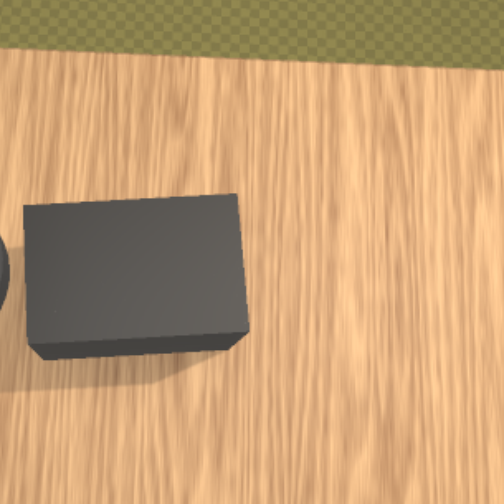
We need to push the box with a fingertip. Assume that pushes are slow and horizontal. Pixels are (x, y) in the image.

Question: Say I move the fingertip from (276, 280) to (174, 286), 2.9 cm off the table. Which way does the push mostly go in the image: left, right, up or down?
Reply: left

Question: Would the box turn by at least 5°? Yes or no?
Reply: No
